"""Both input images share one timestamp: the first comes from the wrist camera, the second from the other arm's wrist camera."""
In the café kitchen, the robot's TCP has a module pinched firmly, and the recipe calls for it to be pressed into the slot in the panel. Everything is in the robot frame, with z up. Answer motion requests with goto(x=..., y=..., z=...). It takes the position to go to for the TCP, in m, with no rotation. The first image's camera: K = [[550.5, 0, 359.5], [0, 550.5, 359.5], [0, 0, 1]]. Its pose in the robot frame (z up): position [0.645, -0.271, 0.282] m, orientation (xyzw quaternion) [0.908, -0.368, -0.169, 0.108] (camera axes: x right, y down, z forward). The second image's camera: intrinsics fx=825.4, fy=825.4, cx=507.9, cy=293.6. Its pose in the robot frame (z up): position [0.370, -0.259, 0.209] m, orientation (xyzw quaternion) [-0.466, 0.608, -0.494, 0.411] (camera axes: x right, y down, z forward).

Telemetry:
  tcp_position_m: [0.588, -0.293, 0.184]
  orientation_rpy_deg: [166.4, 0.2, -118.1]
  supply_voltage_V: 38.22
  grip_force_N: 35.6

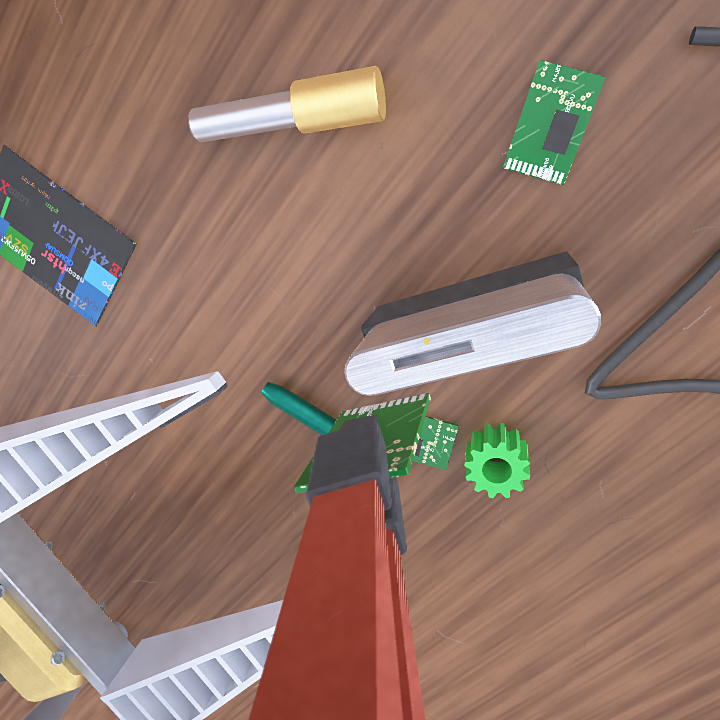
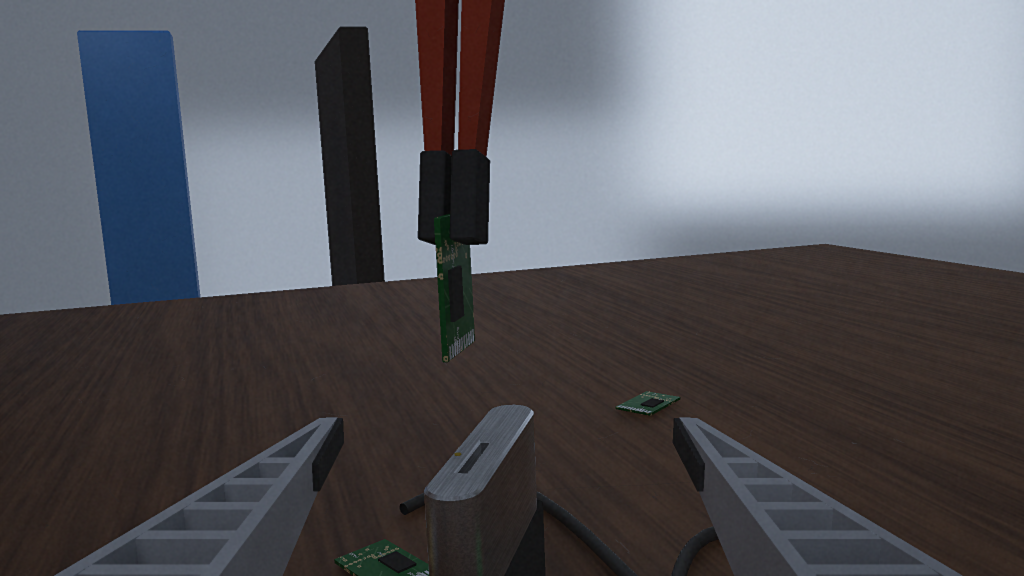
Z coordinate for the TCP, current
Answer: 0.184 m
